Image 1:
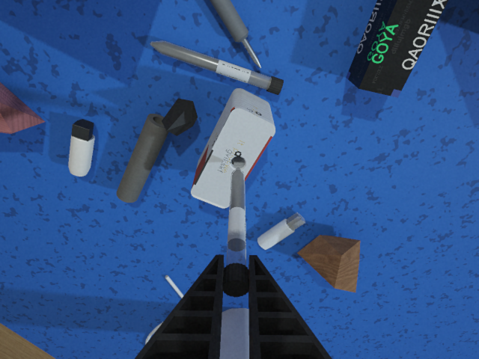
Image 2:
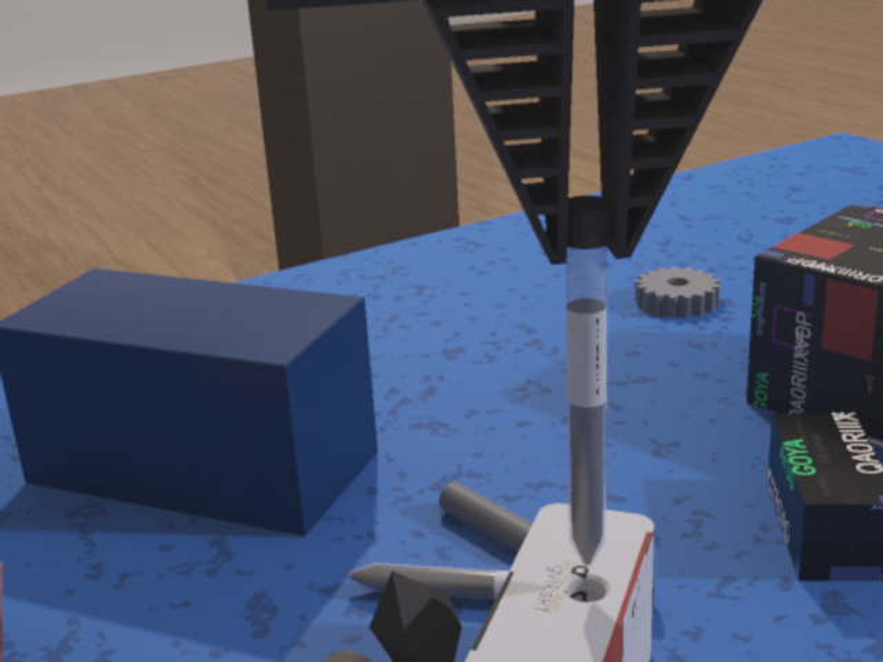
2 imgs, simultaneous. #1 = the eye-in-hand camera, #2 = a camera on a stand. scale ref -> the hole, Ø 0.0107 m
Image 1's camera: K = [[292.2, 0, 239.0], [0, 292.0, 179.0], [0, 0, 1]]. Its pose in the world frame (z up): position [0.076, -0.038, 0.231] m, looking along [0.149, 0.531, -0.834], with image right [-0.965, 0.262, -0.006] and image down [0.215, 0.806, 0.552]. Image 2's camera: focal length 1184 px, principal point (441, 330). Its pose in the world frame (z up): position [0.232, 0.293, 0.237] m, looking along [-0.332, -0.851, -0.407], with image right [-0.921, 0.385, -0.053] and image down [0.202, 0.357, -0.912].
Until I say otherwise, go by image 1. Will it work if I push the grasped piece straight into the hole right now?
Yes. It's lined up and straight, so push it straight in.
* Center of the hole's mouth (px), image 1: (237, 163)
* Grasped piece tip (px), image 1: (238, 168)
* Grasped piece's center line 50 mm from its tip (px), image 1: (237, 214)
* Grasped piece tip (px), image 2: (587, 564)
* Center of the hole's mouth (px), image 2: (586, 587)
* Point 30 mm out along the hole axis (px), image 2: (586, 490)
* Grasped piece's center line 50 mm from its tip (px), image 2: (586, 394)
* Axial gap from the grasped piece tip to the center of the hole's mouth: 7.4 mm
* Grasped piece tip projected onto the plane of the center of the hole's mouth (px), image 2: (587, 588)
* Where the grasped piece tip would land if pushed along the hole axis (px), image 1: (238, 163)
